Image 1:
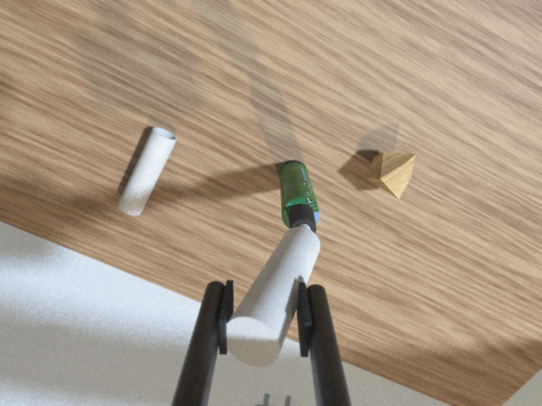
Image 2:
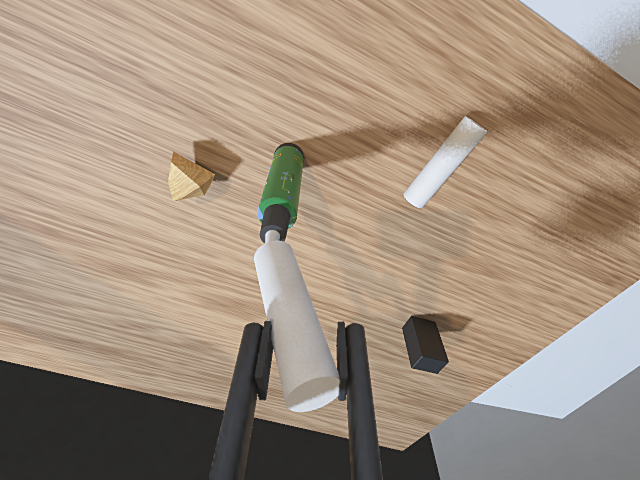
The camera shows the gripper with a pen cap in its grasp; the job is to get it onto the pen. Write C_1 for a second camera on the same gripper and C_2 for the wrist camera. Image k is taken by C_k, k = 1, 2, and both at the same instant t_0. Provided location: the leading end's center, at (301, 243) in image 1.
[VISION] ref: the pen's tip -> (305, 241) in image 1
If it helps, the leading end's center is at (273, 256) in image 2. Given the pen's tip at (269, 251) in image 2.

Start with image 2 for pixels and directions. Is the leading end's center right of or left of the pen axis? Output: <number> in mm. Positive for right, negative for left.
2.0
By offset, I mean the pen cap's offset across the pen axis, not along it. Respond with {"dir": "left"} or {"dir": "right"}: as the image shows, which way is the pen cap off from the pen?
{"dir": "right"}
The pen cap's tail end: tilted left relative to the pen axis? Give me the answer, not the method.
No
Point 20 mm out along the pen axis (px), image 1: (310, 268)
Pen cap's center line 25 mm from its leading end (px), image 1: (284, 276)
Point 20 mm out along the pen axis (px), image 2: (262, 288)
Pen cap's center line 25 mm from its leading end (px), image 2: (287, 303)
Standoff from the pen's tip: 2.3 mm
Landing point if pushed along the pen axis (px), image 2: (274, 252)
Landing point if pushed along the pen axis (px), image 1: (300, 241)
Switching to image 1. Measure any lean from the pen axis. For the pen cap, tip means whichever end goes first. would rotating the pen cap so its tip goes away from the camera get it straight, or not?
no
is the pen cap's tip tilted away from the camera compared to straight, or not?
yes
